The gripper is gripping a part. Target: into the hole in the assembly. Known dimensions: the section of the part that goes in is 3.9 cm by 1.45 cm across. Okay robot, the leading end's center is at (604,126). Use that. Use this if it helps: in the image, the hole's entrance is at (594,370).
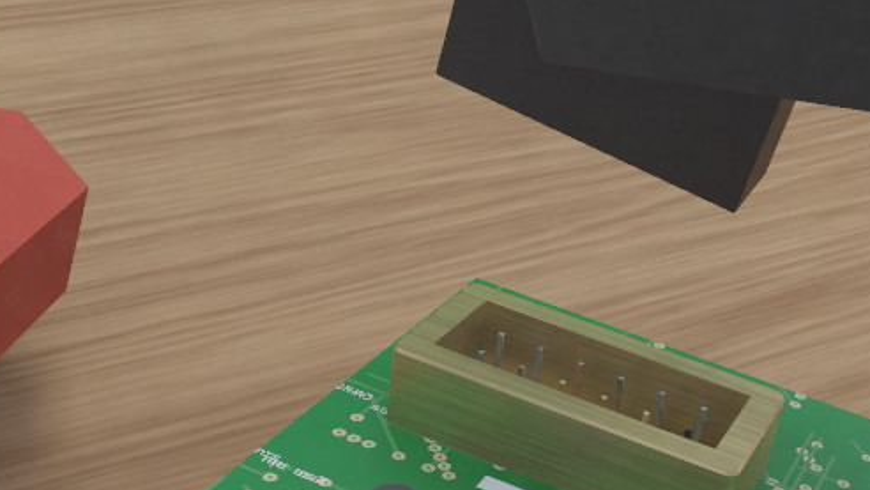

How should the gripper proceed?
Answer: Tilt the part's tail end 8° left and 2° farther from the camera, pivoting on its leading end. Twist it 3° clockwise, as seen from its tail end. Shift the part 4.4 mm right and 1.8 mm closer to the camera. Then push it straight in.
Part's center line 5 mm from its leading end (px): (616,89)
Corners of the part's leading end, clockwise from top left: (435,75), (486,46), (764,175), (734,214)
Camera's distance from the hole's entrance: 18.2 cm
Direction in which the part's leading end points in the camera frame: [-0.32, 0.78, 0.55]
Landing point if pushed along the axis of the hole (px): (562,357)
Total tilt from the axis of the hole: 8°
